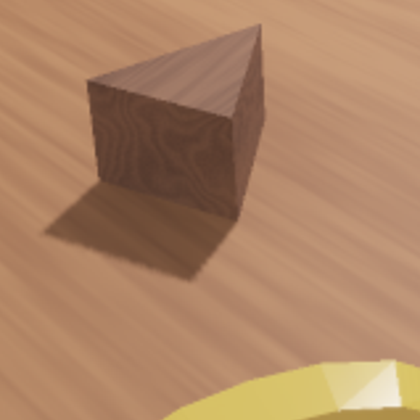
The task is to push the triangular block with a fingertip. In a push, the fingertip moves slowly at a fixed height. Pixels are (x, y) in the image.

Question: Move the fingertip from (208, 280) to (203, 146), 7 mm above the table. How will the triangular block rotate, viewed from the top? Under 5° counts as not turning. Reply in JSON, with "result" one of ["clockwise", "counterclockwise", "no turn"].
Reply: {"result": "counterclockwise"}
